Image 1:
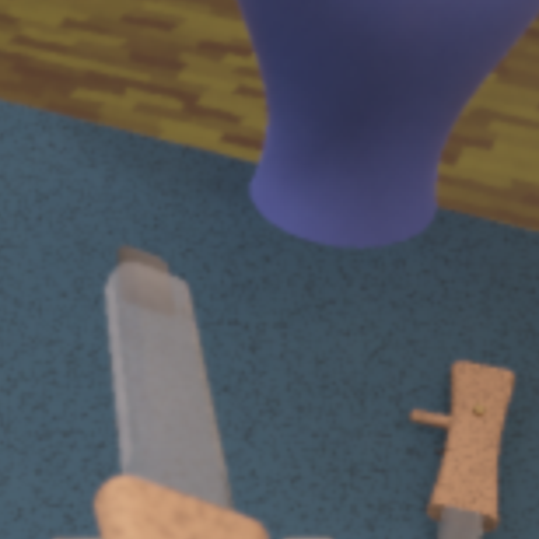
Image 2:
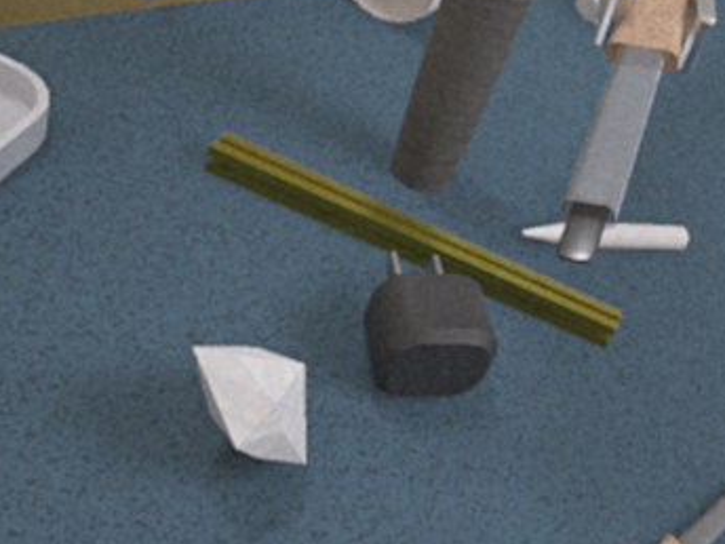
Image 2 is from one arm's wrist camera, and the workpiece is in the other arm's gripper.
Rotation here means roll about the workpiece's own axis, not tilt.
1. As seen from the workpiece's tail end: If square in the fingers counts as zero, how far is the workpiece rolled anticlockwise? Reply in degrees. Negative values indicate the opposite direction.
-17

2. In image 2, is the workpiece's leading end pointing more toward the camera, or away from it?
toward
